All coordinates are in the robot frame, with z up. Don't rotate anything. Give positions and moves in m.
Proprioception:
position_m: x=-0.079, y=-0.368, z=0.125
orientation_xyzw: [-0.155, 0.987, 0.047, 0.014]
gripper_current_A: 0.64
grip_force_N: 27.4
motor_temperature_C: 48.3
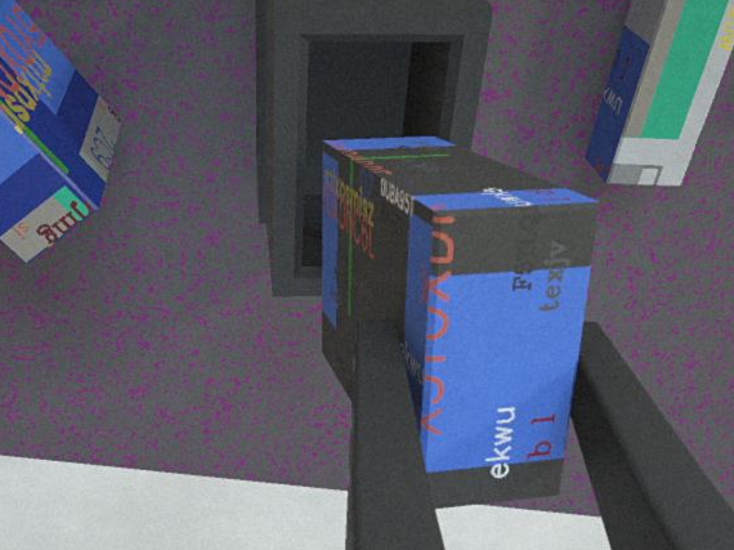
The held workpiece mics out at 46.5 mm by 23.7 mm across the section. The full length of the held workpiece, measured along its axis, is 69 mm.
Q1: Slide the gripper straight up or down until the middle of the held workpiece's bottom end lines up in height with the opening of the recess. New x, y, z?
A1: x=-0.079, y=-0.368, z=0.115
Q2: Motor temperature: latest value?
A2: 48.3 C
